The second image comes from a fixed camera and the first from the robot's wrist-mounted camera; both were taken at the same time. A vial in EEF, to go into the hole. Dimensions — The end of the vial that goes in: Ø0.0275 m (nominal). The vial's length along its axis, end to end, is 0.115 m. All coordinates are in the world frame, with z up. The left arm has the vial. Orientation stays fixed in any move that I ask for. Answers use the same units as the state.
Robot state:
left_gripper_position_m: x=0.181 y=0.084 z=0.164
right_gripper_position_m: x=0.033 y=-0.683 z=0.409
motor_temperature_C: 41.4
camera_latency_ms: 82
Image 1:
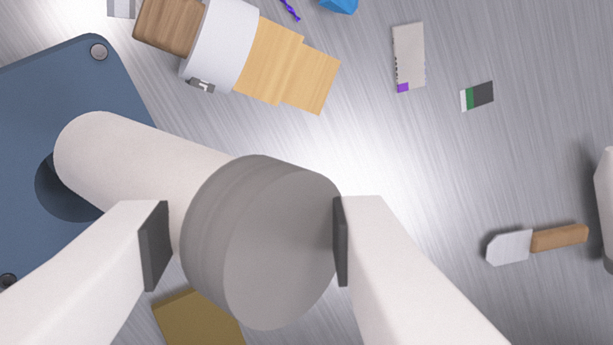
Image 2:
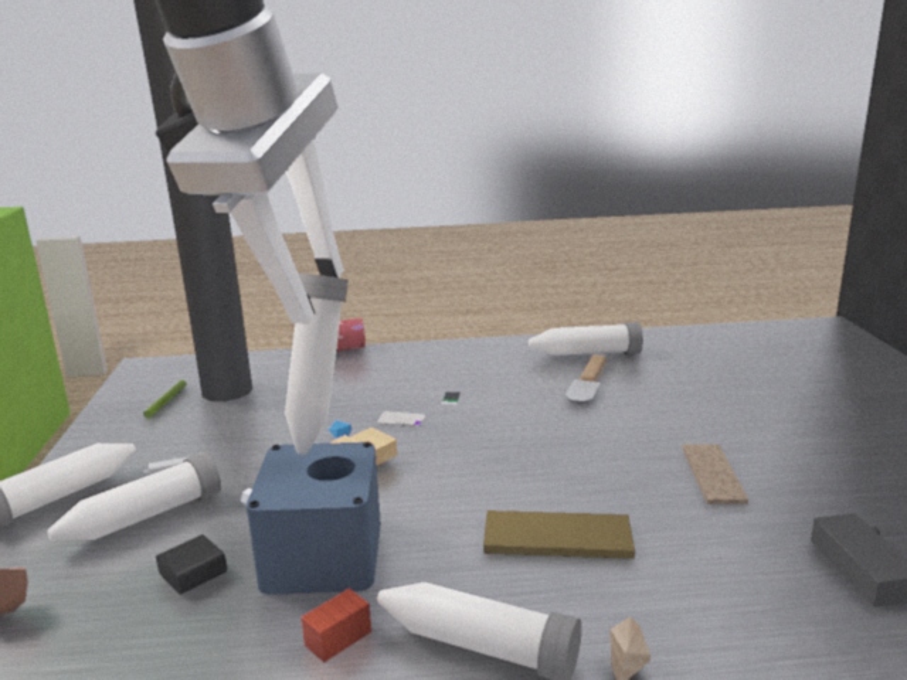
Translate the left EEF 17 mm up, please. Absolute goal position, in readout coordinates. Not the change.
x=0.181 y=0.084 z=0.181
